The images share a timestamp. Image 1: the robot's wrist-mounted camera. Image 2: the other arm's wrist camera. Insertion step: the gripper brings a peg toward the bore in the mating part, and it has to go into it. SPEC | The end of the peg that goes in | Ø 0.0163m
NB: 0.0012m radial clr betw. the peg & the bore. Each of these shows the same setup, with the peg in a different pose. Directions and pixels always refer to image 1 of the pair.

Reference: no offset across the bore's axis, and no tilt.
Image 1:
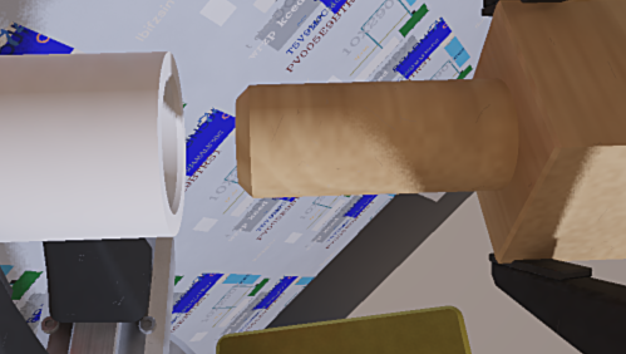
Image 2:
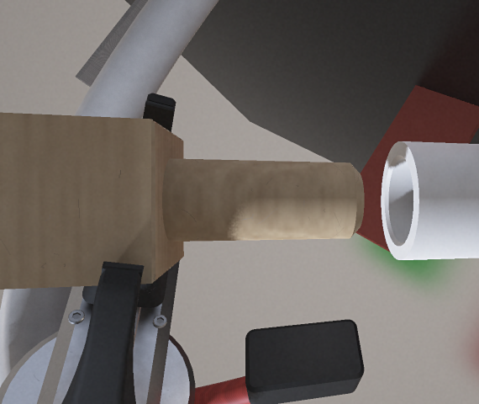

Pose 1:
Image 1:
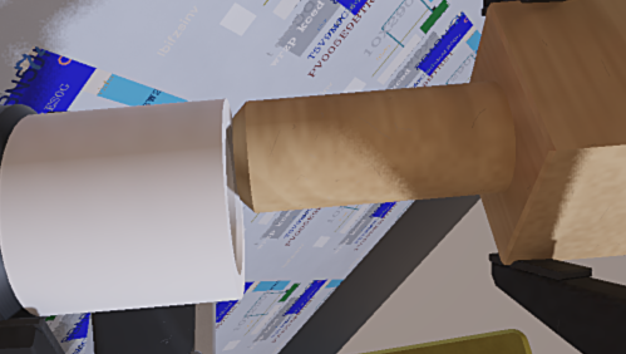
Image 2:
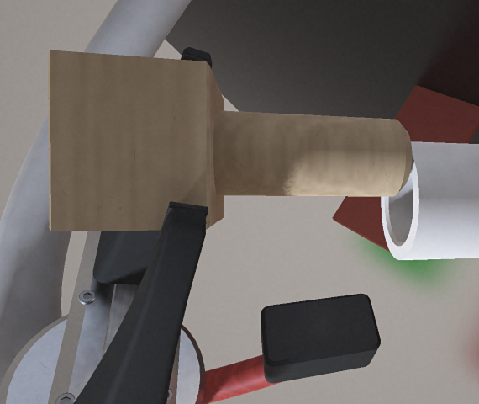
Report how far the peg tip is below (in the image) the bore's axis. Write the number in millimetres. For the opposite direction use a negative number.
-5

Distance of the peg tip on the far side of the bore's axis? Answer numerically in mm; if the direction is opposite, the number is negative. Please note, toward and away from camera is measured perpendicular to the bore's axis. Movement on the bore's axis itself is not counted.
+8

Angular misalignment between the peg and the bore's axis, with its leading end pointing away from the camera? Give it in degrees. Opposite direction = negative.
0

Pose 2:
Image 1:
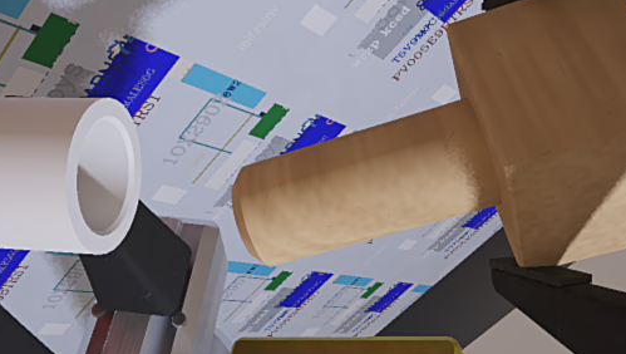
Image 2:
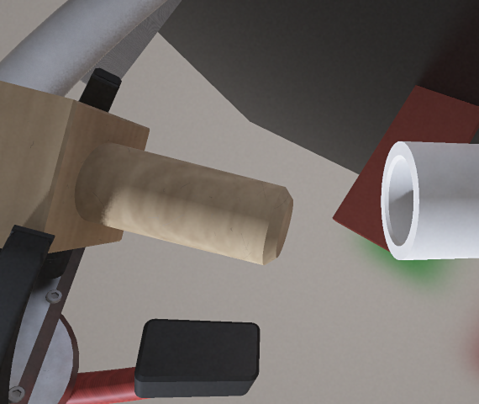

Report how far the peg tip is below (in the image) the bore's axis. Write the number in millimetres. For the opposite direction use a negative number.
+6

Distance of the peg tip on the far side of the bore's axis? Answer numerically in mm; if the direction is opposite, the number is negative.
-1

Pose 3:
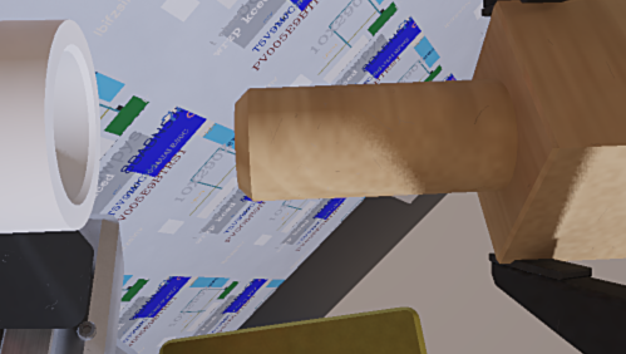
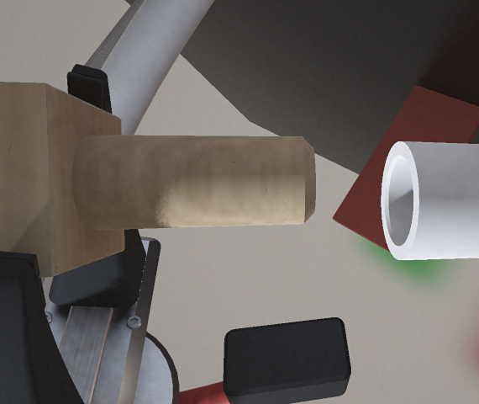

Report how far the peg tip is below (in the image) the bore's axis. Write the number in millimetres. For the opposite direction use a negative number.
+3

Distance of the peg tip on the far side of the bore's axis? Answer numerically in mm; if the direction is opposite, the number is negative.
+10

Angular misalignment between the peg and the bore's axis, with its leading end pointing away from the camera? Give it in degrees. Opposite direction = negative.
+3

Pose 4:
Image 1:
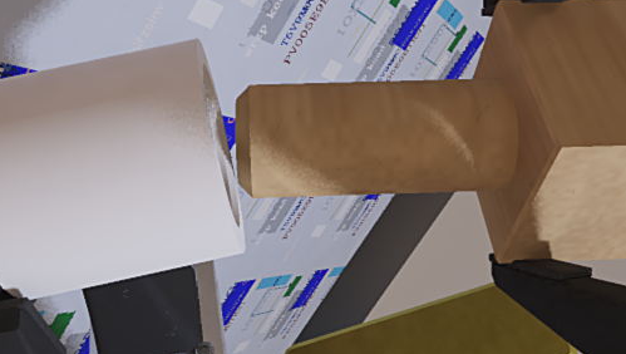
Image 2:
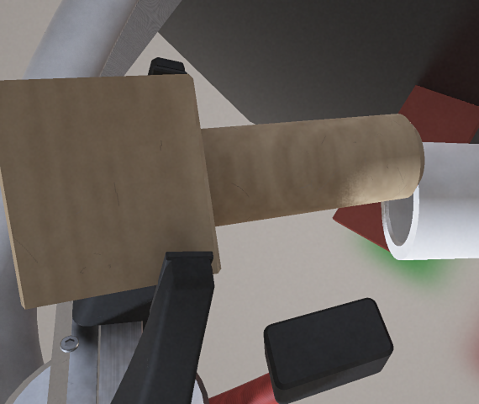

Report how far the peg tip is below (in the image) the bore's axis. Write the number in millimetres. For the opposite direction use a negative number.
0

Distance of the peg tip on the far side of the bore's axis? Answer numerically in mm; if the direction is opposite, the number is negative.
+14

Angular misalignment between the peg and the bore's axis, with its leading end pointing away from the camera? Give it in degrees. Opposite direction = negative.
0

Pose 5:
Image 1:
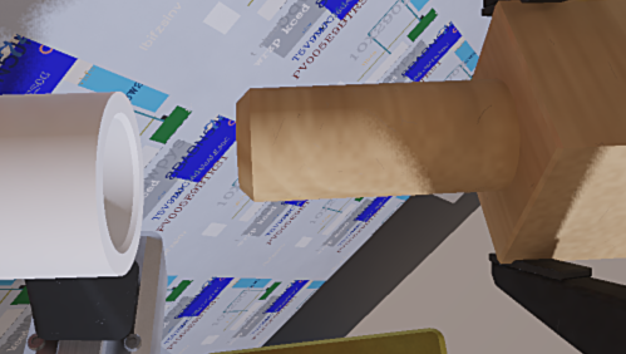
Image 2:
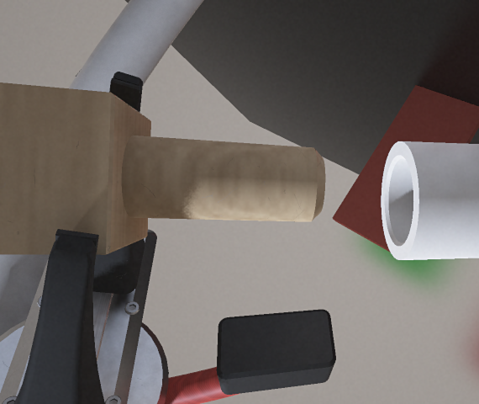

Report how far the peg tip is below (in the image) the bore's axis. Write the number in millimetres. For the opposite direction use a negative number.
-5

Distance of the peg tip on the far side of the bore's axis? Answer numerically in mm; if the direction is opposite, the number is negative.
-1

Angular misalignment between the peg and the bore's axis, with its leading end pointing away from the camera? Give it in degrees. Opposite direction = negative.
-2
